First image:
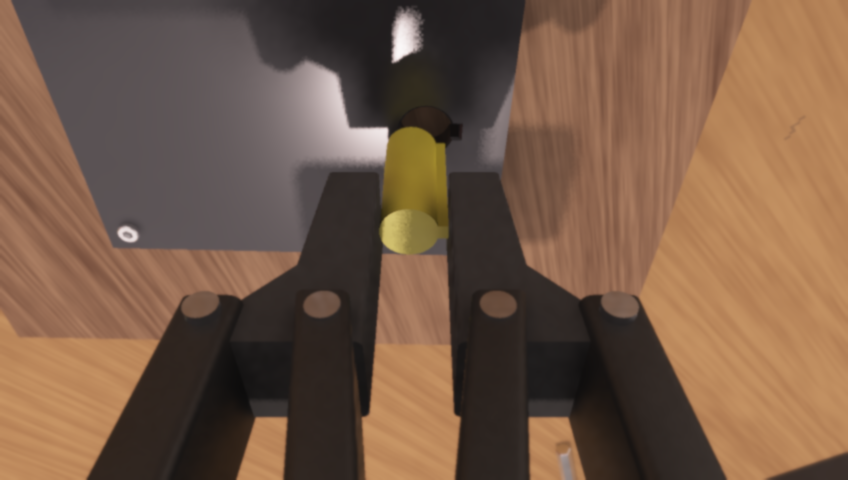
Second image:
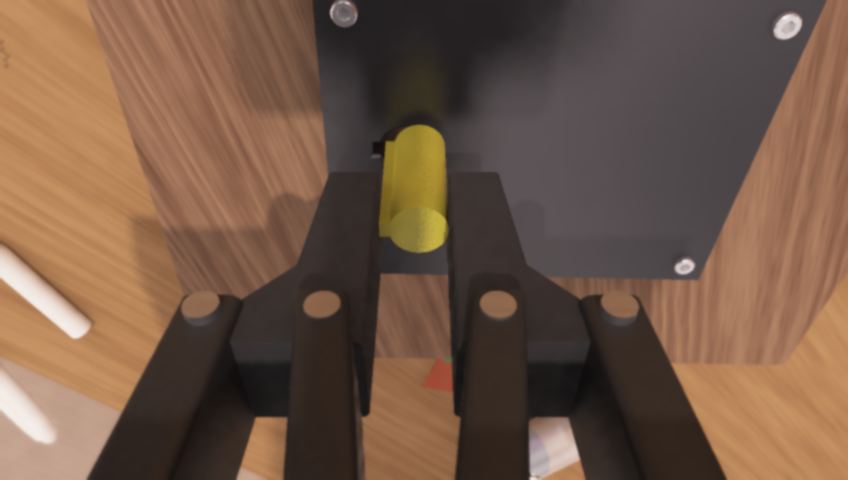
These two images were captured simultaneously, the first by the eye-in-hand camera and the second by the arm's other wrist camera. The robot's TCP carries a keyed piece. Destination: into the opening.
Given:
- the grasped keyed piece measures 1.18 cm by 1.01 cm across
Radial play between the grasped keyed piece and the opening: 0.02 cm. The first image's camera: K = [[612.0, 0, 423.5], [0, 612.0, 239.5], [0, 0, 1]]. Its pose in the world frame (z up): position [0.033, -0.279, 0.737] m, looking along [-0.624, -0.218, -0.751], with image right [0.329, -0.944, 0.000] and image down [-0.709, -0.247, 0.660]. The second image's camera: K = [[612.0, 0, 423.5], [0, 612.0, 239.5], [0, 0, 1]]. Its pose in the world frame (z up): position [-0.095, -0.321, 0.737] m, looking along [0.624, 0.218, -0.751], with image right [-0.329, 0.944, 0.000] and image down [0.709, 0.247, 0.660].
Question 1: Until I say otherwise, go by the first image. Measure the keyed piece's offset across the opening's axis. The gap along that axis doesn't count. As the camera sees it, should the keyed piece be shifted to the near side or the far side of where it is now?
the near side
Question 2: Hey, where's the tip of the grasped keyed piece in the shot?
(411, 149)
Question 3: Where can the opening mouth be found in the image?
(425, 131)
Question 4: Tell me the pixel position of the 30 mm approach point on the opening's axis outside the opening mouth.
(426, 226)
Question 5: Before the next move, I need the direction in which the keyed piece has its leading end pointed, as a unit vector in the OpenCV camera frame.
[0.00, -0.66, 0.75]
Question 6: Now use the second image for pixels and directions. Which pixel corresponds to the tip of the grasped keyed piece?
(419, 146)
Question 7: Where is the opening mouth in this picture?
(405, 150)
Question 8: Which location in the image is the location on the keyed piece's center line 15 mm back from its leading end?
(419, 191)
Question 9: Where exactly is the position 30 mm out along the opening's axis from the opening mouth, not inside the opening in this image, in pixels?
(401, 247)
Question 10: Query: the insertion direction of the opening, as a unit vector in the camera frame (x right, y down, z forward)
[0.00, -0.66, 0.75]
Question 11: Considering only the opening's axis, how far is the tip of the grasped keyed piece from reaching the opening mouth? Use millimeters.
2.6 mm
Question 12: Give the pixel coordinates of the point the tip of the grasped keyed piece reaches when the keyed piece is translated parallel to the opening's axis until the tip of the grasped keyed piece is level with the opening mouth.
(419, 139)
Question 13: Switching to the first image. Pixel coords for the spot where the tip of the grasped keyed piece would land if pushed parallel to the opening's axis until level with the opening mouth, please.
(411, 142)
